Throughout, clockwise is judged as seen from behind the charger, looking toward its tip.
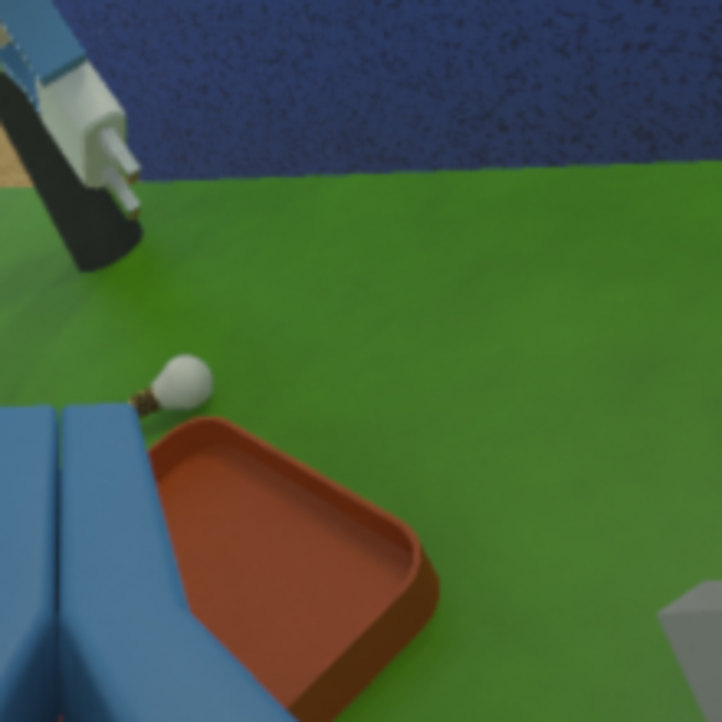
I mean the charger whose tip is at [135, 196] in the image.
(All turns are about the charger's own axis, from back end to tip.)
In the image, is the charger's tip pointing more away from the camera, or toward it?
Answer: Toward
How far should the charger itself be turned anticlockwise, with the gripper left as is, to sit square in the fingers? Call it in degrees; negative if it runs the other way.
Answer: -7.3
